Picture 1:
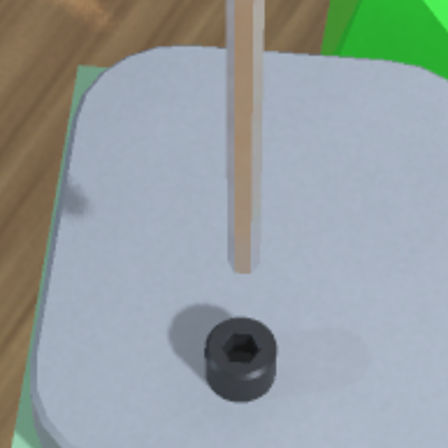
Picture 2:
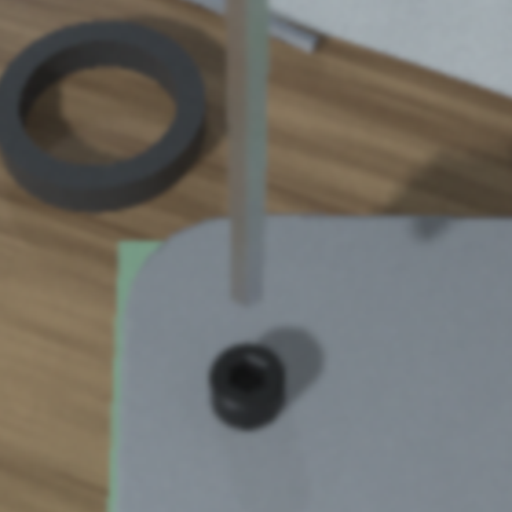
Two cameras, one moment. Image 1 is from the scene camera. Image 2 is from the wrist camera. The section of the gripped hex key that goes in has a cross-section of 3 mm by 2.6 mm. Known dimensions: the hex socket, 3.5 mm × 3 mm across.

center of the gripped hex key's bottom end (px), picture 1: (243, 262)
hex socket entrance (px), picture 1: (240, 346)
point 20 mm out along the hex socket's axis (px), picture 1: (242, 230)
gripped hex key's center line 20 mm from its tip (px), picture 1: (244, 133)
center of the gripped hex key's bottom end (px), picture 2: (247, 293)
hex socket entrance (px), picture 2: (247, 374)
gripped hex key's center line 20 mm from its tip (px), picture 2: (247, 147)
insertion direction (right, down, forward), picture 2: [0.00, 0.34, 0.94]
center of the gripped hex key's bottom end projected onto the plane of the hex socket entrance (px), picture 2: (247, 375)
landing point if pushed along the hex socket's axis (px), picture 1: (242, 346)
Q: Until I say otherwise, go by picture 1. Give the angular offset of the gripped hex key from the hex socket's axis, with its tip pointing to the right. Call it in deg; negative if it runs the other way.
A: 0.4
